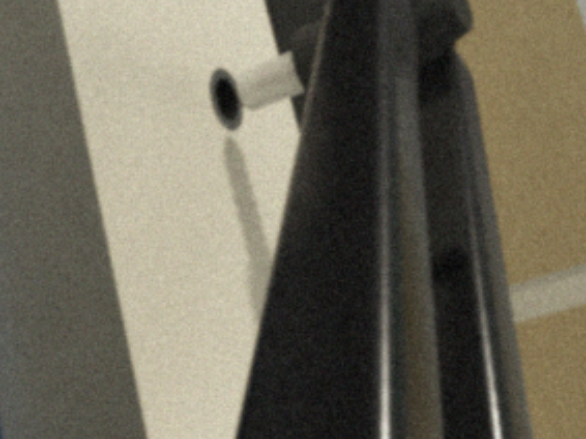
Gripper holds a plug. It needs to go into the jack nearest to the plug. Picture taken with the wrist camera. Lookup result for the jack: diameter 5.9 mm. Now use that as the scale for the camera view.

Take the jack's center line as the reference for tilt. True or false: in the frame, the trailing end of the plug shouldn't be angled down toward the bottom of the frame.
False

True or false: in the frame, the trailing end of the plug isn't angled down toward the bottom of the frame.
True

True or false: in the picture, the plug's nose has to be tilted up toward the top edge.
True

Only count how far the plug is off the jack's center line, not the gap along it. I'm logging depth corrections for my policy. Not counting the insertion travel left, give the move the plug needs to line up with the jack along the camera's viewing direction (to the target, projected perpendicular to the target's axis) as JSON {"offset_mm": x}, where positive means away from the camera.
{"offset_mm": 2.3}

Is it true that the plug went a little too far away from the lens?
No
